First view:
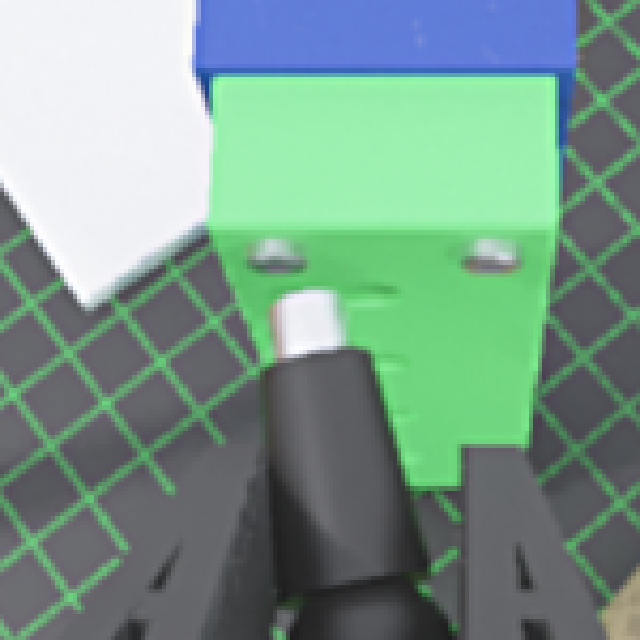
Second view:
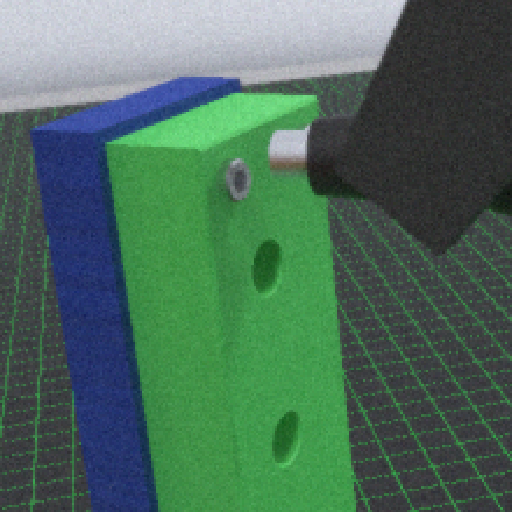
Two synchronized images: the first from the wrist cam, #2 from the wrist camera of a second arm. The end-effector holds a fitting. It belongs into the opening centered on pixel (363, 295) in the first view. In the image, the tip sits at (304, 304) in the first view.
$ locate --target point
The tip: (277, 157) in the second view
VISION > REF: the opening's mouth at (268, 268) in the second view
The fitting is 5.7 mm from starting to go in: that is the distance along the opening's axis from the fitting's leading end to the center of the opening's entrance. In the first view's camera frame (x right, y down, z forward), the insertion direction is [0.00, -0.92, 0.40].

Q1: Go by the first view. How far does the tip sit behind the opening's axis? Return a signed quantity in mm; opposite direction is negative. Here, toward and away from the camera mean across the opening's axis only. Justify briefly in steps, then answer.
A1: The first view: tip at (304, 304), opening at (363, 295)
The second view: tip at (277, 157), opening at (268, 268)
Let g be the gap along the axis, d the offset away from the first view's camera, and s the offset to the right in the first view
s ≈ -5.2 mm
In the first view it looks 0.8 mm out along the axis: 0.96 g + 0.29 d = 0.8
In the second view it looks -13.8 mm across the axis (down is positive): 0.95 d - 0.3 s = -13.8
Solving: g = 5.7 mm, d = -16.2 mm
Answer: -16.2
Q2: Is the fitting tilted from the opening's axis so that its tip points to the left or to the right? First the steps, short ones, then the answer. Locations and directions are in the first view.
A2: Tip at (304, 304)
20 mm back along its center line: (347, 542)
If it were straight, that would be at (295, 548)
The difference has a component of 52.3 px to the right
At about 12.63 px/mm, that's 52.3 / 12.63 = 4.1 mm
Its tail end leans asin(4.1 / 20) = 12° that way, so its tip points to the left
Answer: Left
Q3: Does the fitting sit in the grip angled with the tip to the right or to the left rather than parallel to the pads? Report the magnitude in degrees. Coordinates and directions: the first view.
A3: Left, 12°
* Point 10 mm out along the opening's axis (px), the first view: (361, 401)
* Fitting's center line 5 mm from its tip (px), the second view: (315, 156)
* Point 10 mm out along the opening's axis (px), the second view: (334, 274)
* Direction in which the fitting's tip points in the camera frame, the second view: [-0.98, -0.01, 0.22]
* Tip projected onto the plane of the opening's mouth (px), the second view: (238, 155)
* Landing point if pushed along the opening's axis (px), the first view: (307, 239)
